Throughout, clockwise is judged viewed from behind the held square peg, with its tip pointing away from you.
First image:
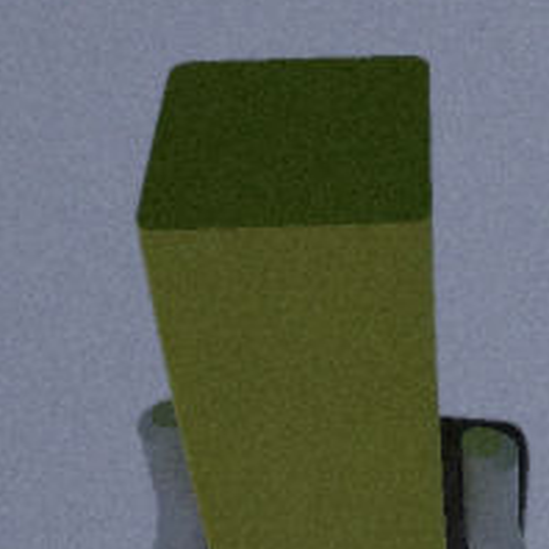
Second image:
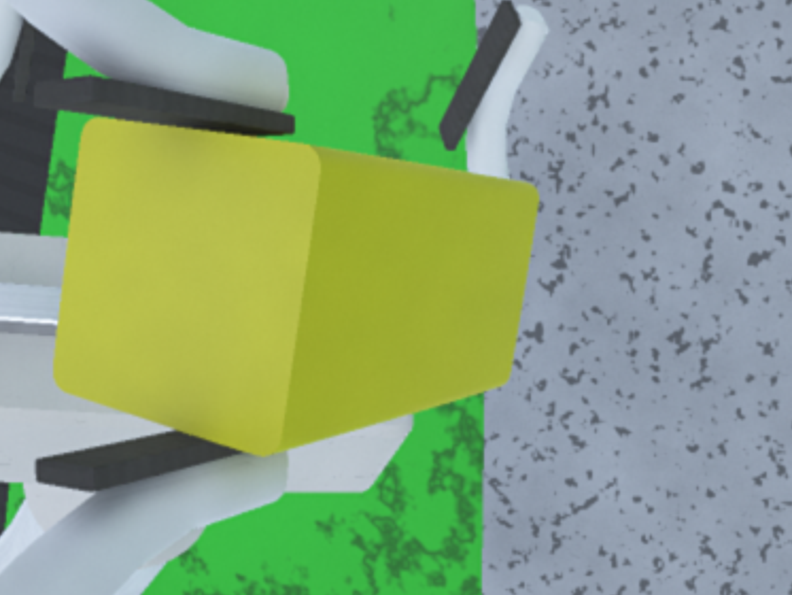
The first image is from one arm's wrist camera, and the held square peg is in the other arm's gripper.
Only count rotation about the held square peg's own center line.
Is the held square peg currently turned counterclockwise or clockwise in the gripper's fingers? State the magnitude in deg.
clockwise, 10°
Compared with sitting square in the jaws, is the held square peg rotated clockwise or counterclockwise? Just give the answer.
clockwise
